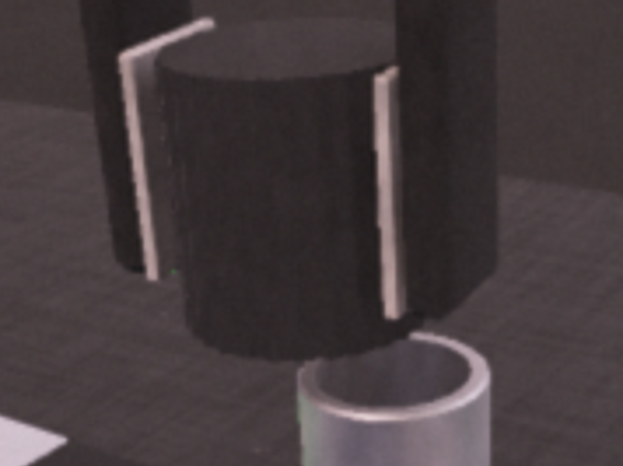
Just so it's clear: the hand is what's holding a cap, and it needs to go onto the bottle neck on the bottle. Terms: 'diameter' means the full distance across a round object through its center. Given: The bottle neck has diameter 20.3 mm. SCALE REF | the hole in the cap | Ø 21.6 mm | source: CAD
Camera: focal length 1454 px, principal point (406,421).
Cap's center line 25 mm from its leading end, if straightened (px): (293,75)
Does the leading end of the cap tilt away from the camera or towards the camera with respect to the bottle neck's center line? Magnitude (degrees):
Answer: Towards, 1°
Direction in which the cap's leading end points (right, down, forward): [0.04, 0.89, 0.46]
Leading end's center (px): (310,310)
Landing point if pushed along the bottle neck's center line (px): (313,356)
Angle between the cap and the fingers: 1°
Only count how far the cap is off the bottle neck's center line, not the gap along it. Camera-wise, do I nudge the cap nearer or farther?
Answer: nearer
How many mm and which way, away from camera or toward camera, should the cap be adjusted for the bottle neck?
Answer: 4.8 mm toward the camera.
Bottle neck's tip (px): (393,371)
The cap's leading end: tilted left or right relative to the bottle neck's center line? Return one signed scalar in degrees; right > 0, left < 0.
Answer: 0
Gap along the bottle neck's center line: 5.5 mm
